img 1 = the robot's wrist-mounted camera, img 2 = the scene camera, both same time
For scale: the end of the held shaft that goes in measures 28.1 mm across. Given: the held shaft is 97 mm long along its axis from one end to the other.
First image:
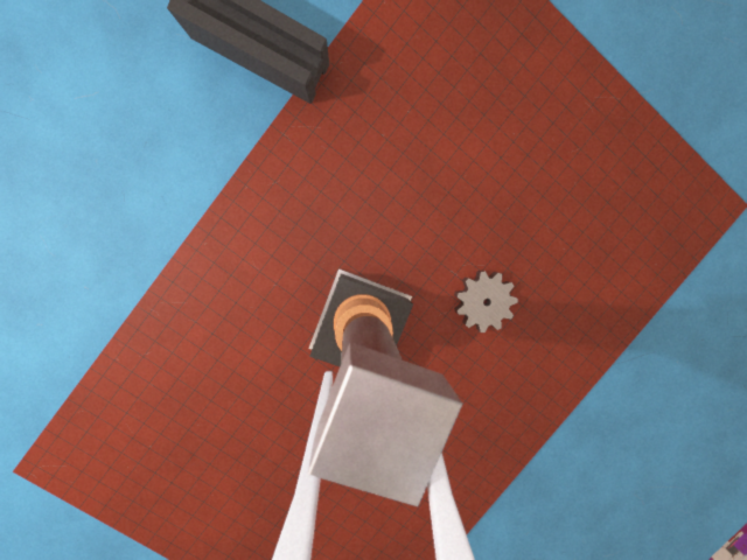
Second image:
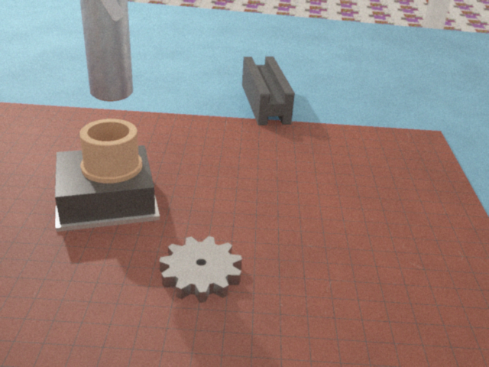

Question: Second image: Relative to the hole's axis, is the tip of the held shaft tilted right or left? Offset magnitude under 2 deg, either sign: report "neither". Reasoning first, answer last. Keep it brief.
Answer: Tip at (112, 93)
50 mm back along its center line: (105, 18)
If it were straight, that would be at (105, 18)
The difference has a component of 0.0 px left
At about 1.68 px/mm, that's 0.0 / 1.68 = 0.0 mm
Its back end leans asin(0.0 / 50) = 0° that way
Answer: neither
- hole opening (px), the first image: (364, 333)
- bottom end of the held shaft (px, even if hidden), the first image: (366, 338)
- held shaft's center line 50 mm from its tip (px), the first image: (373, 374)
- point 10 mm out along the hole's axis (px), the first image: (365, 338)
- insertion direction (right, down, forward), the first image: [-0.08, -0.13, 0.99]
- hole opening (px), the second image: (108, 131)
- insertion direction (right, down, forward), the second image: [-0.05, 0.83, 0.55]
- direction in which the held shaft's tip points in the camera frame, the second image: [-0.05, 0.83, 0.55]
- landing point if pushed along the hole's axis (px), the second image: (115, 129)
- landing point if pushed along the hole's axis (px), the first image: (364, 326)
